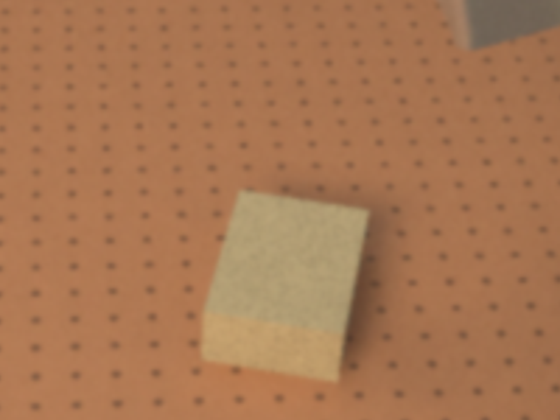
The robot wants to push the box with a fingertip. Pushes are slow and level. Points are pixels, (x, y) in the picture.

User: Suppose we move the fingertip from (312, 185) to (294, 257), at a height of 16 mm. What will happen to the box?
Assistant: It slides along with almost no turn.
